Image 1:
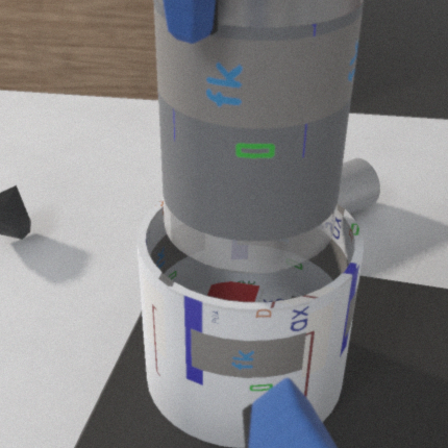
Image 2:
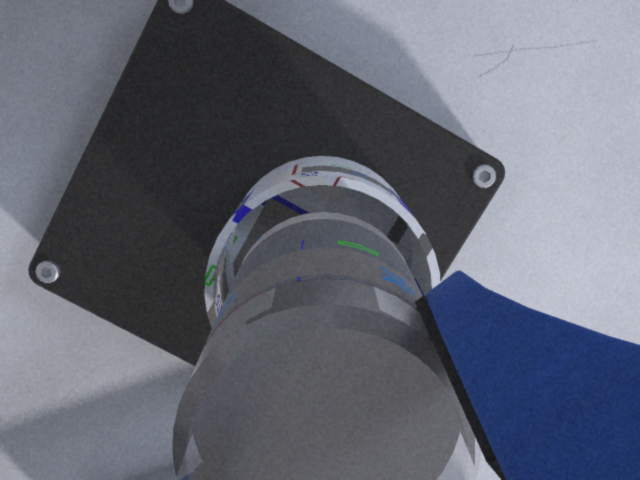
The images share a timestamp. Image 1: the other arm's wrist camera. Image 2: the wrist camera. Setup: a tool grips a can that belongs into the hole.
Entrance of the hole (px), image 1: (250, 235)
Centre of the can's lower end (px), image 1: (248, 227)
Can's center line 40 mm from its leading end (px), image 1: (256, 43)
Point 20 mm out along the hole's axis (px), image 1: (253, 152)
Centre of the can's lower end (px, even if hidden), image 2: (323, 297)
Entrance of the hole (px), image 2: (322, 293)
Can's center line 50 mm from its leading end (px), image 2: (326, 413)
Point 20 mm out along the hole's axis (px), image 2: (323, 327)
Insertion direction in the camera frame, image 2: [0.00, -0.22, 0.98]
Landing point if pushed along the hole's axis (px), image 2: (323, 295)
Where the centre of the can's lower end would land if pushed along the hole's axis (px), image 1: (248, 234)
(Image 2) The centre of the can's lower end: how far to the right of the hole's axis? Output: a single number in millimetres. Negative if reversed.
0.2
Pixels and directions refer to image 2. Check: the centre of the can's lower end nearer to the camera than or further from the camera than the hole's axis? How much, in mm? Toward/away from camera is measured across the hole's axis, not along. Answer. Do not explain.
Further, 0.3 mm
